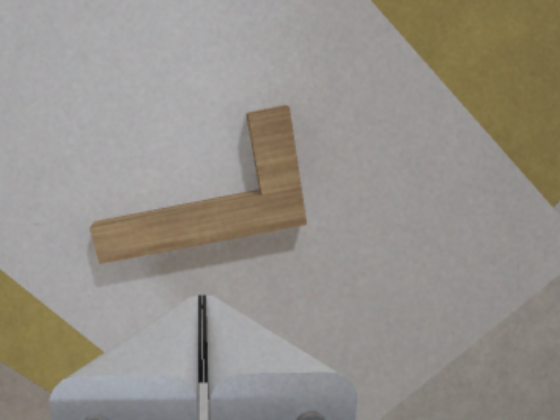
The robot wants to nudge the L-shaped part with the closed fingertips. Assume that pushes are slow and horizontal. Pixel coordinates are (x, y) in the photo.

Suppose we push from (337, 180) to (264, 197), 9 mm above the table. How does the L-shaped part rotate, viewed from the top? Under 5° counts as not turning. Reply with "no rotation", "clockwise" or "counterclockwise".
no rotation
